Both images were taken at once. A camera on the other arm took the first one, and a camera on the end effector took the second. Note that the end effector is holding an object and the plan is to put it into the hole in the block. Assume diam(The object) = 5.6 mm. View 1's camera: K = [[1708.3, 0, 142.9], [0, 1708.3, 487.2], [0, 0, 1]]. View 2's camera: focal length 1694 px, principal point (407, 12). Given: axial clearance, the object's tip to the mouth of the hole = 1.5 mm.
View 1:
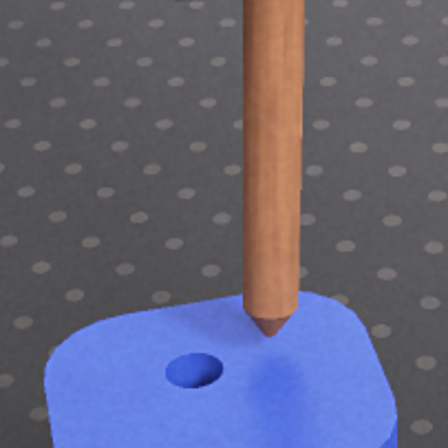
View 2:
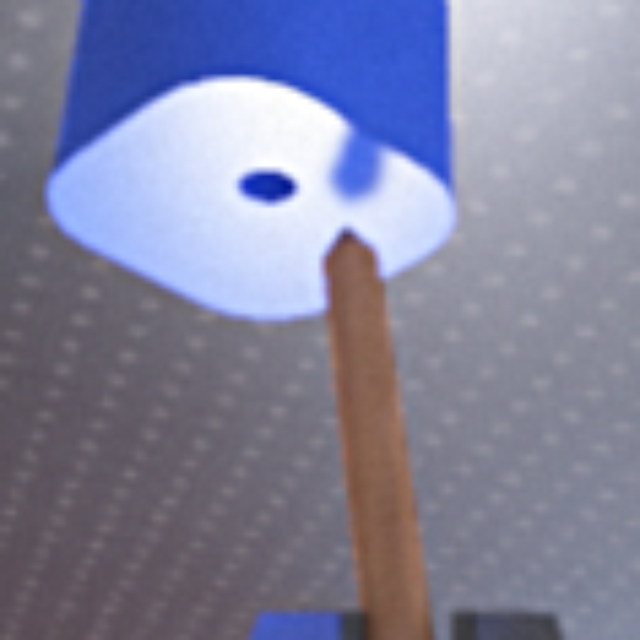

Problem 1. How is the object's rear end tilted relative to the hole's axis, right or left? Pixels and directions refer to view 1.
right
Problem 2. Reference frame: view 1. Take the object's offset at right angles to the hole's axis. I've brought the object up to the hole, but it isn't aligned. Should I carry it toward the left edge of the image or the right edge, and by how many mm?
The left edge, 7.9 mm
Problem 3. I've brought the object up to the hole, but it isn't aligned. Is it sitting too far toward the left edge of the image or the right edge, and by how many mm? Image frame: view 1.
The right edge, 7.9 mm
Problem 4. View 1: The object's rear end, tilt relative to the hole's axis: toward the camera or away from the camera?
away
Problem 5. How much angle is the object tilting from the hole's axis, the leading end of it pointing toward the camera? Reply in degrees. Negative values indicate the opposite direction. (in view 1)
6.0
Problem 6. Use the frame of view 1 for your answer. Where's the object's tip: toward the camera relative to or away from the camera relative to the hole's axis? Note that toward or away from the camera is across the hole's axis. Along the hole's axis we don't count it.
away
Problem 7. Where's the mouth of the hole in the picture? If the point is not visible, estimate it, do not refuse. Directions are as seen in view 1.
(194, 370)
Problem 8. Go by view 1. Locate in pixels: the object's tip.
(269, 334)
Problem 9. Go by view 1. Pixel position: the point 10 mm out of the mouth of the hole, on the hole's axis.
(184, 287)
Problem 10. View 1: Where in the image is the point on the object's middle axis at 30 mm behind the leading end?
(273, 46)
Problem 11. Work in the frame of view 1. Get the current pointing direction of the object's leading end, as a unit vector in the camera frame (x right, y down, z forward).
[0.03, 0.82, 0.57]
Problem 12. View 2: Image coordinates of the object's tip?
(346, 228)
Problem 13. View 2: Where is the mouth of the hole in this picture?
(268, 186)
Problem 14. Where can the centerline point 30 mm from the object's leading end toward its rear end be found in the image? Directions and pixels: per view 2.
(385, 532)
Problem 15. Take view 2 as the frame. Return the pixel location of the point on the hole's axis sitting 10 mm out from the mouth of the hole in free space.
(261, 279)
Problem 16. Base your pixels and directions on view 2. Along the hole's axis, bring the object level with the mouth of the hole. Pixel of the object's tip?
(346, 215)
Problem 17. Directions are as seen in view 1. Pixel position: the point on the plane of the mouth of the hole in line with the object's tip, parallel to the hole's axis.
(270, 346)
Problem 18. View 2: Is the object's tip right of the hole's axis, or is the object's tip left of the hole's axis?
right
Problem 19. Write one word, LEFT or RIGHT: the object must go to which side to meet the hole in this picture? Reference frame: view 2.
LEFT
